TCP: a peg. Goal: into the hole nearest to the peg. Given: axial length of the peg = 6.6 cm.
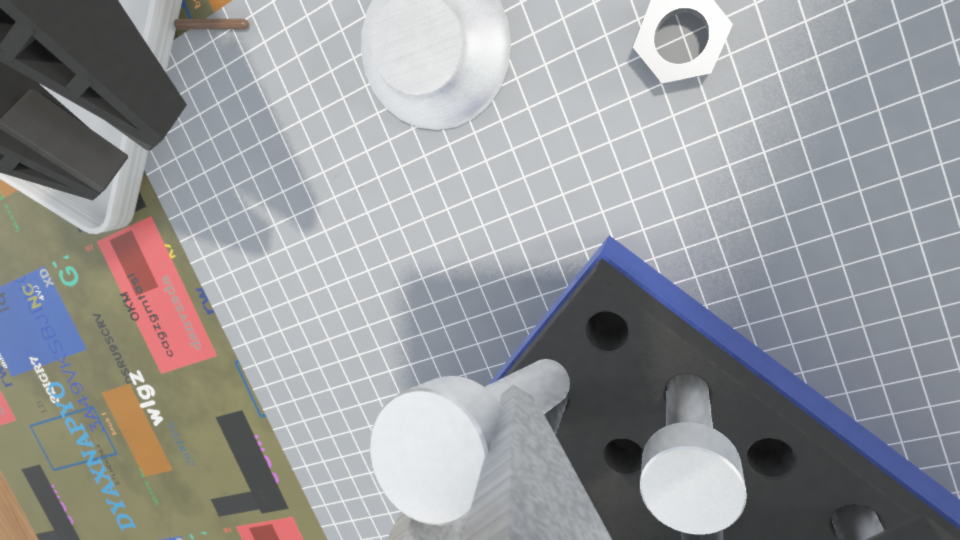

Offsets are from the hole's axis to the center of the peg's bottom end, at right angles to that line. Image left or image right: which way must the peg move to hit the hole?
Image right

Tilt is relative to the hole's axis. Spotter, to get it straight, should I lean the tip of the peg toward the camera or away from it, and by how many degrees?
Toward the camera, 10.8°

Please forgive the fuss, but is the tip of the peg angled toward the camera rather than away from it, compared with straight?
No

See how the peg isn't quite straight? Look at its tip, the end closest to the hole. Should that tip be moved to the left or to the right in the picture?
Left

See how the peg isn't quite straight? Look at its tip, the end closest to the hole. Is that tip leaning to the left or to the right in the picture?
Right

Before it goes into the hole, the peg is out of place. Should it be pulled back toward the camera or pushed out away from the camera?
Pulled back

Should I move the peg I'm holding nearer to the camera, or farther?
I should move it nearer.

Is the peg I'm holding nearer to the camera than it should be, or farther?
It's farther than it should be.
